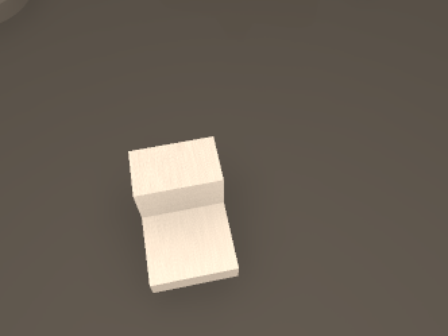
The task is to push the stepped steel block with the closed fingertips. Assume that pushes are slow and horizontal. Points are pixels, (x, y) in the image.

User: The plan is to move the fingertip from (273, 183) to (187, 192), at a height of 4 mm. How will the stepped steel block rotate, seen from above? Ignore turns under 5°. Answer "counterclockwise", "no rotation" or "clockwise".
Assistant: counterclockwise
